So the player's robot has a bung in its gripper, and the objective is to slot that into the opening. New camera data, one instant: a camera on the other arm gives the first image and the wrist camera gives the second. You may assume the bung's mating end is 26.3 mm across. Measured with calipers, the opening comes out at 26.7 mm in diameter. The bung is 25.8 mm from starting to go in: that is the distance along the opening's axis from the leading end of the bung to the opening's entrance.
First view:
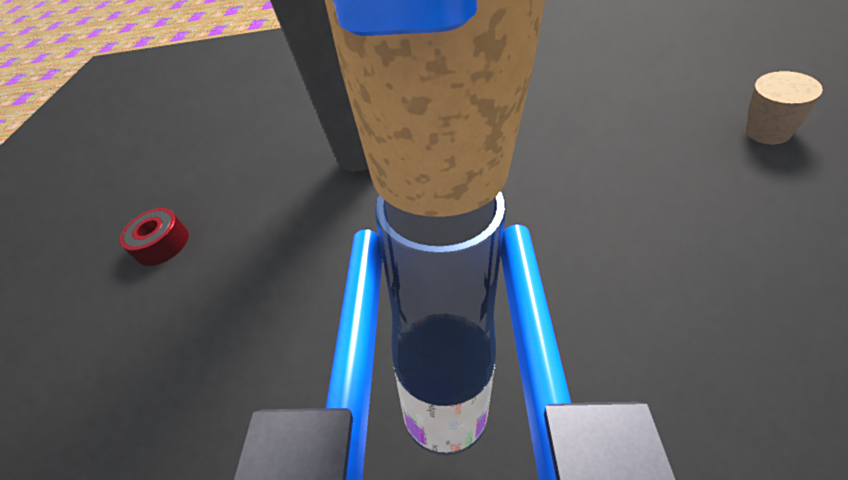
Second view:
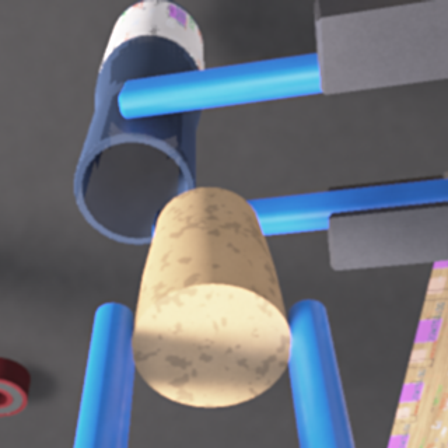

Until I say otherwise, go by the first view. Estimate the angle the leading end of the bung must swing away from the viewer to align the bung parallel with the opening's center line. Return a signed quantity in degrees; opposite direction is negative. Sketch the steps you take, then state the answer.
If it were straight, the bung would be seen about 51° from end-on
It's seen about 50° from end-on
Its back end leans 51 - 50 = 1° toward the viewer, so its leading end points away from the viewer
=> -1
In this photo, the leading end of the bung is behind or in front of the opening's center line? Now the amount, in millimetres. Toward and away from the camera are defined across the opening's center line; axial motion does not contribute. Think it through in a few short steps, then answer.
The first view: leading end at (439, 168), opening at (439, 203)
The second view: leading end at (208, 235), opening at (135, 192)
Let g be the gap along the axis, d the offset away from the first view's camera, and s the offset to the right in the first view
s ≈ 0.0 mm
In the first view it looks 5.9 mm out along the axis: 0.72 g + 0.69 d = 5.9
In the second view it looks 17.2 mm across the axis (right is positive): -0.93 d - 0.36 s = 17.2
Solving: g = 25.9 mm, d = -18.5 mm
=> In front, 18.5 mm
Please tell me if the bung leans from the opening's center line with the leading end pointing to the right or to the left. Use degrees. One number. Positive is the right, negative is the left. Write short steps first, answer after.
Leading end at (439, 168)
20 mm back along its center line: (436, 53)
If it were straight, that would be at (436, 53)
The difference has a component of 0.0 px to the left
At about 7.33 px/mm, that's 0.0 / 7.33 = 0.0 mm
Its back end leans asin(0.0 / 20) = 0° that way
=> 0
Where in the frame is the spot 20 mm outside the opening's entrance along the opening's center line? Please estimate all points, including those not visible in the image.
(438, 132)
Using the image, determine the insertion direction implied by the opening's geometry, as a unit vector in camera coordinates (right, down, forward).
[0.04, 0.67, 0.74]
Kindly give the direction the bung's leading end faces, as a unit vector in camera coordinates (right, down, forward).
[0.04, 0.67, 0.74]
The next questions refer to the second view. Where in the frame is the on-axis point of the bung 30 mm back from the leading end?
(210, 319)
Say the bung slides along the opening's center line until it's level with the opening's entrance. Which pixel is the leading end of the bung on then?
(207, 181)
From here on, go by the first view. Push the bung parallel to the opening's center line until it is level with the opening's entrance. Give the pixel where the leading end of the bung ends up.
(441, 264)
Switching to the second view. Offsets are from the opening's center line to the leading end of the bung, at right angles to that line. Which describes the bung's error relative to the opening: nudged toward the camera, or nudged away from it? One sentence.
It's nudged toward the camera.
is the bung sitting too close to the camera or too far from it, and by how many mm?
too close to the camera, 4.7 mm
